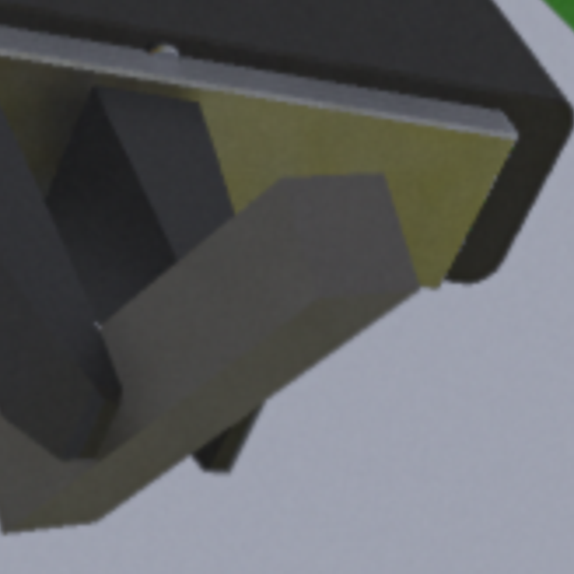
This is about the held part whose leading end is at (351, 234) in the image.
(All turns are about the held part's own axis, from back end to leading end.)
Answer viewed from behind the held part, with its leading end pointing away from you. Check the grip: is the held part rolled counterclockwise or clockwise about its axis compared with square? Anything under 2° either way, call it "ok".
Clockwise
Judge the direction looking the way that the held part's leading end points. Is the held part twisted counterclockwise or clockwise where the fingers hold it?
Clockwise
